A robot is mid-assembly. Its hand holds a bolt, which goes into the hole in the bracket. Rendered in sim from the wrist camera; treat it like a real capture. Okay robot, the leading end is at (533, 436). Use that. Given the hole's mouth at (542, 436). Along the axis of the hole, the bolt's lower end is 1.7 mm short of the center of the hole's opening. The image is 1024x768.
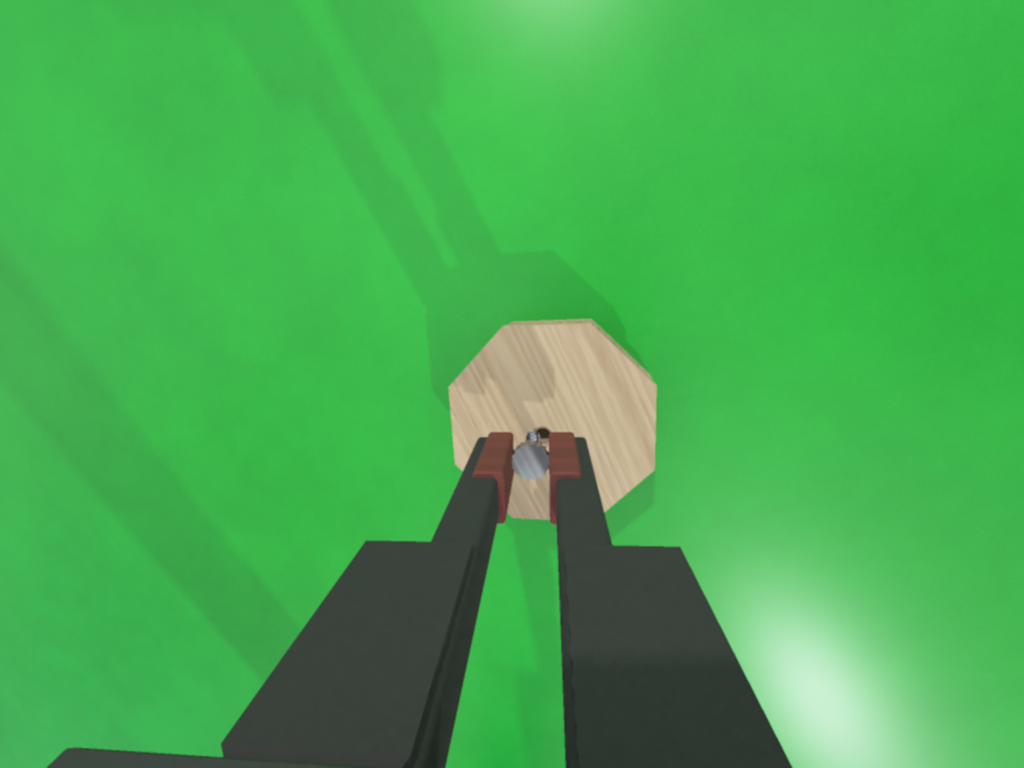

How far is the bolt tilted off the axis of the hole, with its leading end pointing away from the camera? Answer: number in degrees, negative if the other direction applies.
2
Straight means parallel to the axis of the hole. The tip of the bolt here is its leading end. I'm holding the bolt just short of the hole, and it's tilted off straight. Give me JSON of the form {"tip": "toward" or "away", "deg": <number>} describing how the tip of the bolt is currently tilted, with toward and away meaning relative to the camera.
{"tip": "away", "deg": 2}
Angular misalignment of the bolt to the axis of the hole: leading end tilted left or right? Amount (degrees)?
6 degrees left
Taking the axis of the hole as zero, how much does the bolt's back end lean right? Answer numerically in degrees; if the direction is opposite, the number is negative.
6
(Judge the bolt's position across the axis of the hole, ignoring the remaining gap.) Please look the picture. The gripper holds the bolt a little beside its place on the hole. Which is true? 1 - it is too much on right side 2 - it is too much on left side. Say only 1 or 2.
2
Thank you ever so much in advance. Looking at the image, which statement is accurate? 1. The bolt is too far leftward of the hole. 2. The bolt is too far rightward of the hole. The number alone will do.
1
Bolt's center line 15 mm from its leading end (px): (531, 451)
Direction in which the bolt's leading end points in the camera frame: [0.08, -0.22, 0.97]
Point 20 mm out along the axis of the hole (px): (534, 458)
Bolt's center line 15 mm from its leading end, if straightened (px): (526, 451)
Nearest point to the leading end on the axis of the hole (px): (541, 438)
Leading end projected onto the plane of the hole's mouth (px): (533, 434)
